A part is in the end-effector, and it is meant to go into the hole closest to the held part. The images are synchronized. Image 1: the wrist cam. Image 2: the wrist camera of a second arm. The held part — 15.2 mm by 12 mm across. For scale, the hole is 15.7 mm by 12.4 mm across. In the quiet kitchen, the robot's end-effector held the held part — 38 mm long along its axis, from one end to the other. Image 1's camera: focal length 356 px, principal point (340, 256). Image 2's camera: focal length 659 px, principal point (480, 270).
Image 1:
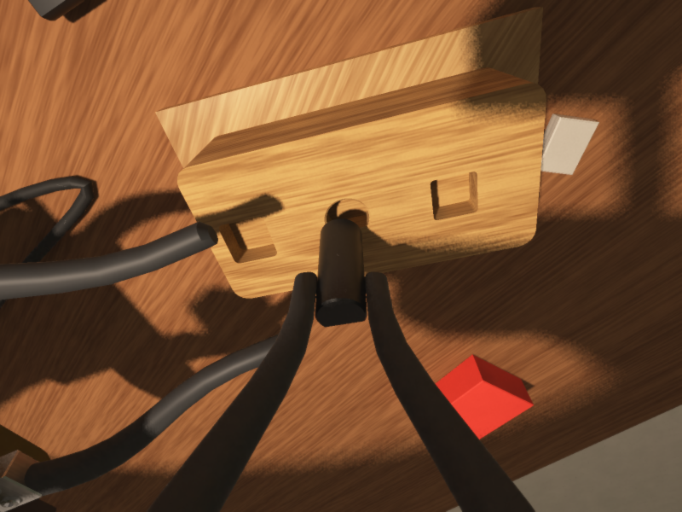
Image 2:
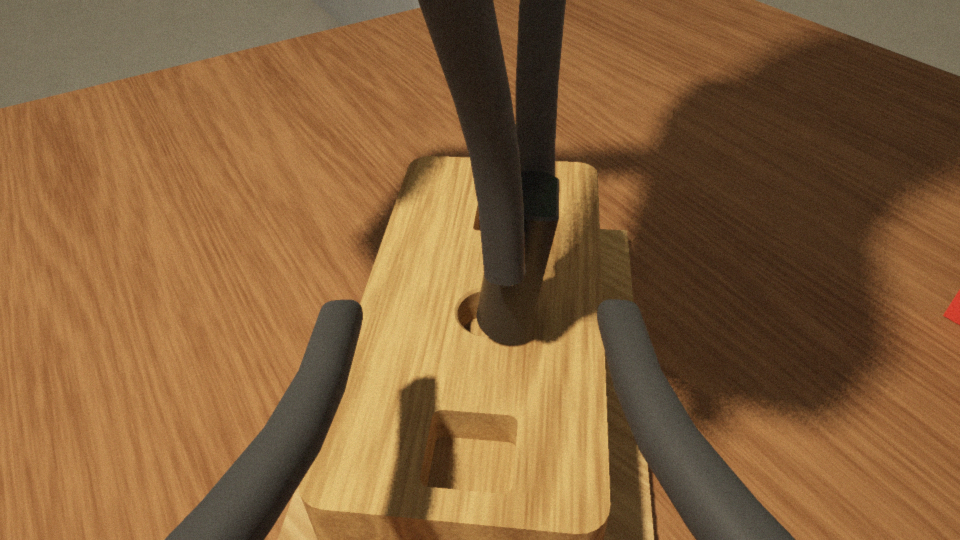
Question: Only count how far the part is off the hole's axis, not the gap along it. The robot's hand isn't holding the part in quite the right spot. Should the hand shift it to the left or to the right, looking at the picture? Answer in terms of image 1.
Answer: It should shift it to the right.

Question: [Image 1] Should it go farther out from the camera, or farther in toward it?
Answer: Farther in toward the camera, 5 mm.

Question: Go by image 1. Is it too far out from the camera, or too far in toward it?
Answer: Too far out from the camera, 5 mm.

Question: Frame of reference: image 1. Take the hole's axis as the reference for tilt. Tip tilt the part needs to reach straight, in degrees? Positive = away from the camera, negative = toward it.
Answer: +8°

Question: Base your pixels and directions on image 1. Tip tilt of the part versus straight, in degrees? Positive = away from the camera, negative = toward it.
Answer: -8°
